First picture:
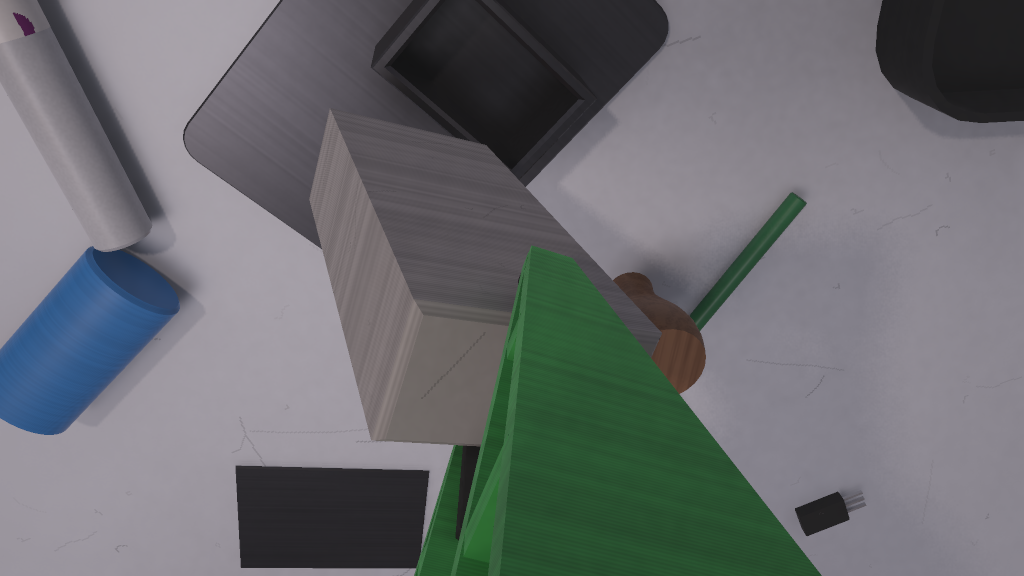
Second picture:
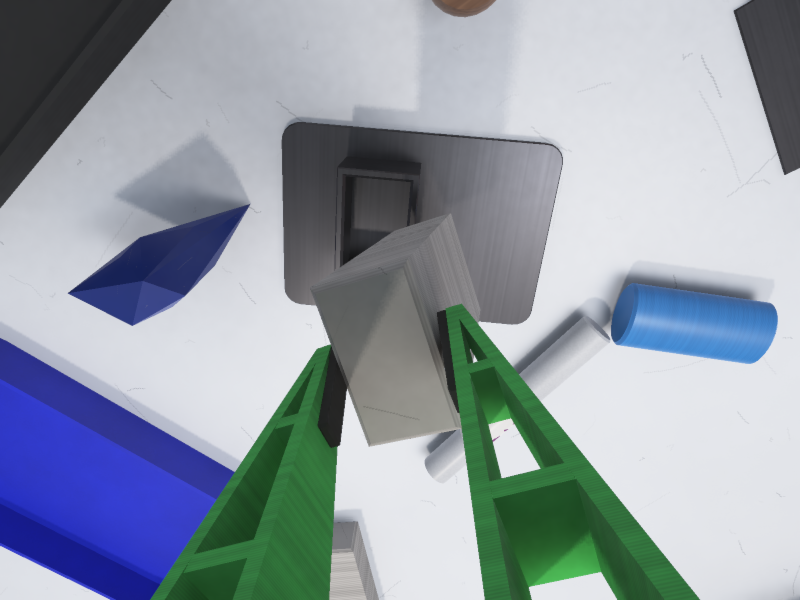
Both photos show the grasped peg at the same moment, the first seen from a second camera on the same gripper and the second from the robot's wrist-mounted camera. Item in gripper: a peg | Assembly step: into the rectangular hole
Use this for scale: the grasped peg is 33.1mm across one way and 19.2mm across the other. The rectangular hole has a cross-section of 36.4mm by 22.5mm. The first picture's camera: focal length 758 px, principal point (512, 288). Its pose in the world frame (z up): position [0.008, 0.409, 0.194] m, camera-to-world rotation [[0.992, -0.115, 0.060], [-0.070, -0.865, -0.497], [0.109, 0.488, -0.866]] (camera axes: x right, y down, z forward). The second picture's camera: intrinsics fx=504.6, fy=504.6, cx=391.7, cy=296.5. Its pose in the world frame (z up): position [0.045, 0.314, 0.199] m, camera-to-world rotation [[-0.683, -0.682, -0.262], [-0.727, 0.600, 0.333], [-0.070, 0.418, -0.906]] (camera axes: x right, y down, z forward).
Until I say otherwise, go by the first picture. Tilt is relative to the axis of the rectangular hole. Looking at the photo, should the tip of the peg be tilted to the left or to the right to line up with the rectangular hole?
To the right.

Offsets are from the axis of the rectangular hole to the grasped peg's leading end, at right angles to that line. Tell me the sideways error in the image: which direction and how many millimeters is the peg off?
Left, 20.8 mm

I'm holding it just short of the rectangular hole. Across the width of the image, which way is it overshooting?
To the left.

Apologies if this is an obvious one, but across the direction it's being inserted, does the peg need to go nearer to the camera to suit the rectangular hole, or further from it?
nearer

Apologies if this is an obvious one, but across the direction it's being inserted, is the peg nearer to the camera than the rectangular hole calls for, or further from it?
further

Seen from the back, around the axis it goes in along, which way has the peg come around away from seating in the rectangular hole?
Counterclockwise

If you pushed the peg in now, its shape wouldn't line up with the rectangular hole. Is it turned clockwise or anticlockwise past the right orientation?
It's turned anticlockwise past it.

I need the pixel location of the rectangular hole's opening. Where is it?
(487, 84)

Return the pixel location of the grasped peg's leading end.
(398, 169)

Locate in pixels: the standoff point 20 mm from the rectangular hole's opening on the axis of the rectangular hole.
(495, 109)

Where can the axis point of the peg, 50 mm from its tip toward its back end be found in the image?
(460, 278)

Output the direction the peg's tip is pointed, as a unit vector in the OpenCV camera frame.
[-0.32, -0.46, 0.83]

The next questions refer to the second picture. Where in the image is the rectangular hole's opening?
(374, 230)

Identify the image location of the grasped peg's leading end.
(438, 269)

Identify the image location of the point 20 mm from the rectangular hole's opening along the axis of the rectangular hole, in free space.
(368, 249)

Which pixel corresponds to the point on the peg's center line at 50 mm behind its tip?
(413, 312)

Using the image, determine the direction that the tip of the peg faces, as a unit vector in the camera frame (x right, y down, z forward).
[0.20, -0.26, 0.94]

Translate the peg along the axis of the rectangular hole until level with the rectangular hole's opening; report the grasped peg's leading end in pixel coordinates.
(437, 252)

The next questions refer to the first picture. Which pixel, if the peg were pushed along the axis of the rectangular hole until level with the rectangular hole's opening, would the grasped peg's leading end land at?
(400, 143)

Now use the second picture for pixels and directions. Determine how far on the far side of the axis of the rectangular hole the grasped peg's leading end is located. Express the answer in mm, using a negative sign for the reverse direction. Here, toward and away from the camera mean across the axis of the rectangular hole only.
4.7

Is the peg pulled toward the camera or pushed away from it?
pushed
